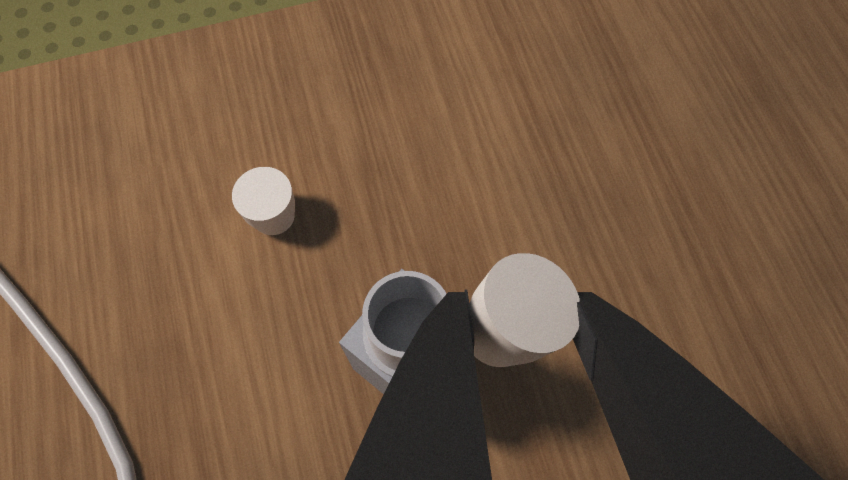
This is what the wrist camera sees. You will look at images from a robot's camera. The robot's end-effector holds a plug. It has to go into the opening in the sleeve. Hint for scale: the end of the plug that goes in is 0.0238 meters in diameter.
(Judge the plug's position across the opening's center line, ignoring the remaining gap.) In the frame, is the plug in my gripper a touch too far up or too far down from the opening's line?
down
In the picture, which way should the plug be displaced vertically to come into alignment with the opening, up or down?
Up
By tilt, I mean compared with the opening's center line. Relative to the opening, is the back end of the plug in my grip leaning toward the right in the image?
Yes
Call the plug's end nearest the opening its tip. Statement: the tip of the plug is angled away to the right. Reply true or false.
false
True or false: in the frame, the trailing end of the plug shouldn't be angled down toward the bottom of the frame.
False
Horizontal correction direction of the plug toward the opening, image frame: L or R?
L
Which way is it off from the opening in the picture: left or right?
Right
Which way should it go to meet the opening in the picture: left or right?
Left
